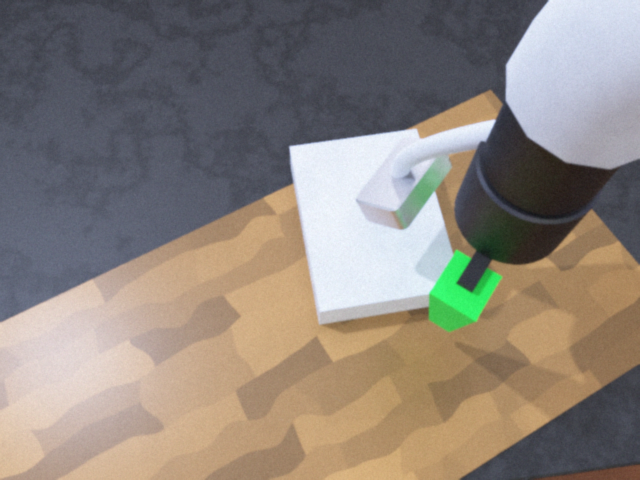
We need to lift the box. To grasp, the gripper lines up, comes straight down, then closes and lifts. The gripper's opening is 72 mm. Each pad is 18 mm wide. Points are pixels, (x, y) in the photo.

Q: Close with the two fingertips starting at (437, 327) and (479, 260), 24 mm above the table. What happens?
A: It slips out as the fingers close.
